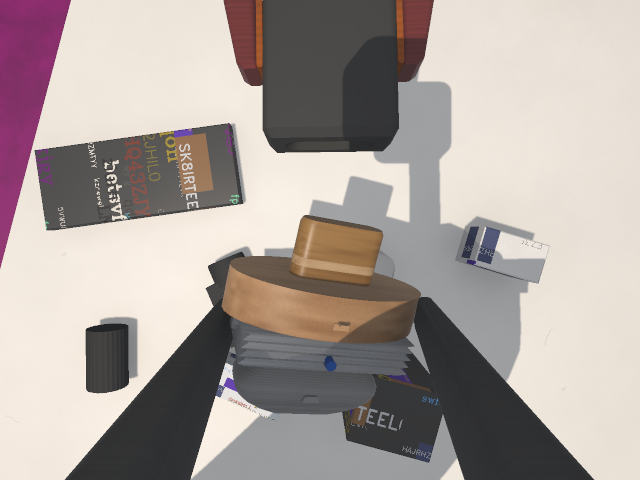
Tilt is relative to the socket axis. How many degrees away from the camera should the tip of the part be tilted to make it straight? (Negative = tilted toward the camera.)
15°
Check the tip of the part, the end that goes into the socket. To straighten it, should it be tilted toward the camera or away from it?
Away from it
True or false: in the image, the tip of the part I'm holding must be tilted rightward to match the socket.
False
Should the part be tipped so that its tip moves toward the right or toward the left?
Its tip should move toward the left.
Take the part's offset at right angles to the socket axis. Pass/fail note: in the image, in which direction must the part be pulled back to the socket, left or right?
Left
